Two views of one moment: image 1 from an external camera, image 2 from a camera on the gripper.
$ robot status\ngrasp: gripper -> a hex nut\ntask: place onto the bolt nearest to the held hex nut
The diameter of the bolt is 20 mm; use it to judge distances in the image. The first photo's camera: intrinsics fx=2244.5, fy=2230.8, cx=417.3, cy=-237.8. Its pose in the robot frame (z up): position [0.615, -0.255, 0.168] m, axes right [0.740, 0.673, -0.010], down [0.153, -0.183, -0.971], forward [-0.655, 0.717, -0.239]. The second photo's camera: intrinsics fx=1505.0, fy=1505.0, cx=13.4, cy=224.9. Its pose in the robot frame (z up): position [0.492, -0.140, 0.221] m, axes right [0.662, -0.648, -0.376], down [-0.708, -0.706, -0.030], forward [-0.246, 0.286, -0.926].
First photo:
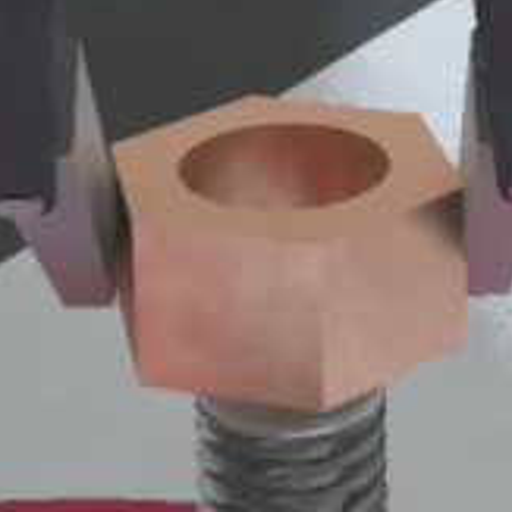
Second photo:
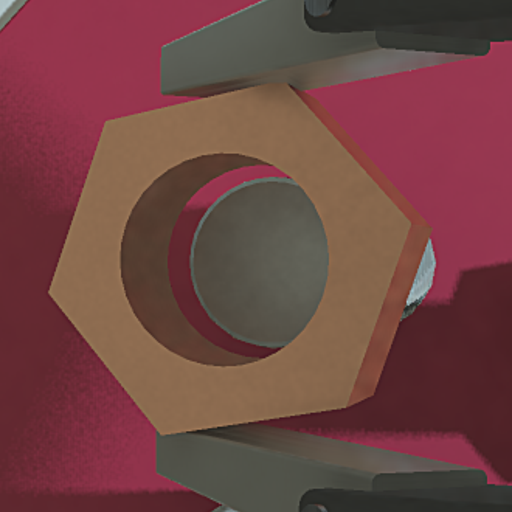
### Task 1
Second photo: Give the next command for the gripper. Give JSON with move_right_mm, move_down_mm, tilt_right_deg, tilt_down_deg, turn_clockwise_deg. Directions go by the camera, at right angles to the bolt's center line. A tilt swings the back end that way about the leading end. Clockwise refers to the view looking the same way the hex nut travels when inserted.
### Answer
{"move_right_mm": -0.2, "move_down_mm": 0.0, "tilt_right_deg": 0, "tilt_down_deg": 0, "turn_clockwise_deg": 0}
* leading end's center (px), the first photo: (287,321)
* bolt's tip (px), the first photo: (289,378)
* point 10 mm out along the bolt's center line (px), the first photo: (287,288)
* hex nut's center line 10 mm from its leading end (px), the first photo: (285,230)
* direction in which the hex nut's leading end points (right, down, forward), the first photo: [0.01, 0.97, 0.24]
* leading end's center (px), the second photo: (260,261)
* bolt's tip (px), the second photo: (271,261)
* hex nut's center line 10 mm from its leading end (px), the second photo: (238,260)
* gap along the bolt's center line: 0.0064 m
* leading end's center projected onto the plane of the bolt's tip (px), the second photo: (273,261)
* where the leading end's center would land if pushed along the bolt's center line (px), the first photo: (289,379)
